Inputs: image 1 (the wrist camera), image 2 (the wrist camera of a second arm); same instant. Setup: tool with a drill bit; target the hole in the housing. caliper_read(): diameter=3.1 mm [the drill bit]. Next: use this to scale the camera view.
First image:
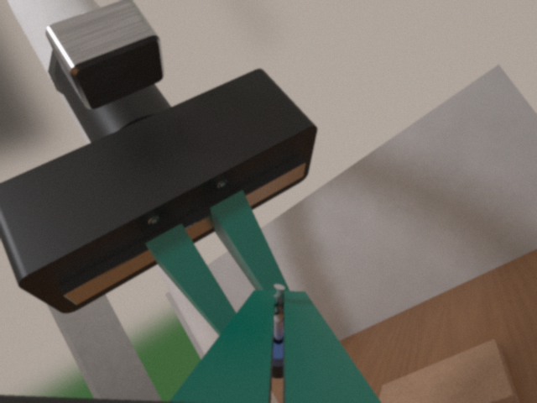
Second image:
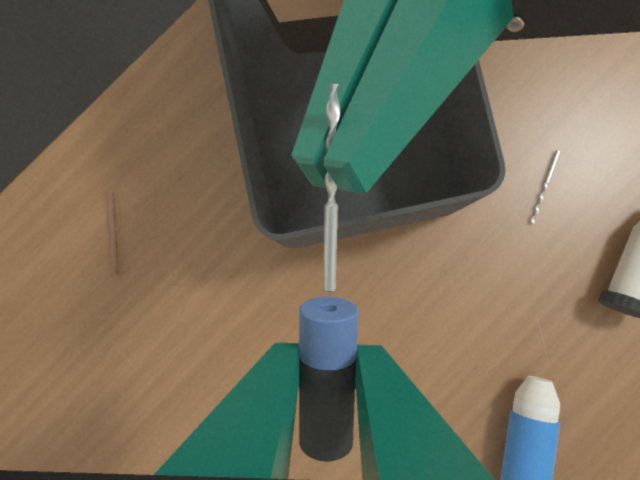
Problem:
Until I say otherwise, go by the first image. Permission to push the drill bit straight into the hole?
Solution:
Yes. It's lined up and straight, so slide it straight in.
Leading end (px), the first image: (278, 335)
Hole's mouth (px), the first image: (278, 338)
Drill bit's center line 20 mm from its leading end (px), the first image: (278, 318)
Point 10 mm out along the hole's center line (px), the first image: (278, 331)
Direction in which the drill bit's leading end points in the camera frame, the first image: [0.02, 0.56, 0.83]
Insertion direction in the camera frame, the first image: [0.02, 0.56, 0.83]
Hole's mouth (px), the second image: (328, 307)
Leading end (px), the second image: (329, 289)
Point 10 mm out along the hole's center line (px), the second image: (329, 269)
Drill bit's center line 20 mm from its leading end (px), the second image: (331, 209)
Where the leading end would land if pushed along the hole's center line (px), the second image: (329, 307)
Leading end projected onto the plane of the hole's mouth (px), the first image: (278, 339)
